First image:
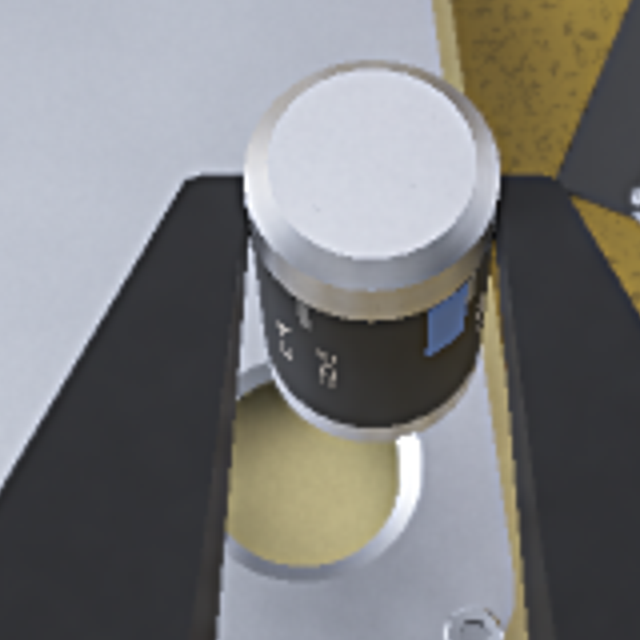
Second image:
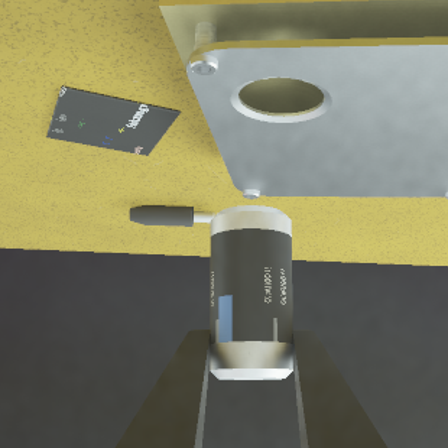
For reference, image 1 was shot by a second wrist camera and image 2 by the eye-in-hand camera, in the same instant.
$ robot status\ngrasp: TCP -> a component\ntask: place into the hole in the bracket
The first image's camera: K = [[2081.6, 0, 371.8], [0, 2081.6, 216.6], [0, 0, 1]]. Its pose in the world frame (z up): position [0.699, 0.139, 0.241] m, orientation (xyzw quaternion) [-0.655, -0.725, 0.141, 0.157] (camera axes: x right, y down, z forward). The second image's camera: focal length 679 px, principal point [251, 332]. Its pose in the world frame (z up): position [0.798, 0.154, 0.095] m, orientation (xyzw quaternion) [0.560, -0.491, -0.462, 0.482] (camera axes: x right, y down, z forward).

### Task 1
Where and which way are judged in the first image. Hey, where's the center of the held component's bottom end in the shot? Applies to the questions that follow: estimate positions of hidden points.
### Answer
[373, 348]
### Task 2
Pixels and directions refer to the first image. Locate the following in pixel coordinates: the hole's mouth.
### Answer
[303, 466]
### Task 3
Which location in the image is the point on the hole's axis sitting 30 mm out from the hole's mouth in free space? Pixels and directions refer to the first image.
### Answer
[307, 375]
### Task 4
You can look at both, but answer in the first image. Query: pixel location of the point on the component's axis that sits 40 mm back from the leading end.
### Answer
[372, 176]
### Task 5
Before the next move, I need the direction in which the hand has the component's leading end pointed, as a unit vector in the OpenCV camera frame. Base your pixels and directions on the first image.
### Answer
[0.00, 0.41, 0.91]
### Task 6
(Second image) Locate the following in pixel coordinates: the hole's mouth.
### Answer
[281, 101]
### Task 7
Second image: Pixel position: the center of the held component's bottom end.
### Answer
[250, 214]
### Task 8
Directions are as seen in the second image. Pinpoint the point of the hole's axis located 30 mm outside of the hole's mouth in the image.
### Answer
[276, 213]
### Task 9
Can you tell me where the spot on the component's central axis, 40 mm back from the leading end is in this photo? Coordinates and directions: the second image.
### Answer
[251, 367]
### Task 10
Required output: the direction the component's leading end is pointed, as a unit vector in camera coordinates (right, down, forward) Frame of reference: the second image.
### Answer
[0.00, -0.99, 0.11]
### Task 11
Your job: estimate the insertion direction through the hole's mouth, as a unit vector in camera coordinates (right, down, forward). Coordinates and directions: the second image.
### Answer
[0.04, -0.99, 0.11]
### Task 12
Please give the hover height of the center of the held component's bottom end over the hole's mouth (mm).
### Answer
30 mm
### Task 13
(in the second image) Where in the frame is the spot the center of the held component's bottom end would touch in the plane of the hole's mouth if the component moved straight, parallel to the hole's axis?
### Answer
[255, 105]
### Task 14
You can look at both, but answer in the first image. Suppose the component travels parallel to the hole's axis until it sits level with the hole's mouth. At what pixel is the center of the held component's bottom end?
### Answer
[362, 441]
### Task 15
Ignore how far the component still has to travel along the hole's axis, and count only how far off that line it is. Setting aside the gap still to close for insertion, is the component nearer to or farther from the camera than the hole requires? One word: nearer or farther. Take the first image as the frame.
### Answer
farther
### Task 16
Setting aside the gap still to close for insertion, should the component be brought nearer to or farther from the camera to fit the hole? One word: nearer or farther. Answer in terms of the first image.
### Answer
nearer
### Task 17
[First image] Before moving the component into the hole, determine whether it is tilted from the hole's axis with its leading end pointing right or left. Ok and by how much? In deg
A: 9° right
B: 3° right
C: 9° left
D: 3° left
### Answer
B
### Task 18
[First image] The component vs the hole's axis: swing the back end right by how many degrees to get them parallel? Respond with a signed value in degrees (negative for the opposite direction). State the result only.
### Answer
+3
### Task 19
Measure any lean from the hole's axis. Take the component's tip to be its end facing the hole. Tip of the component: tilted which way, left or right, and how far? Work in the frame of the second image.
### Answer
3° to the left
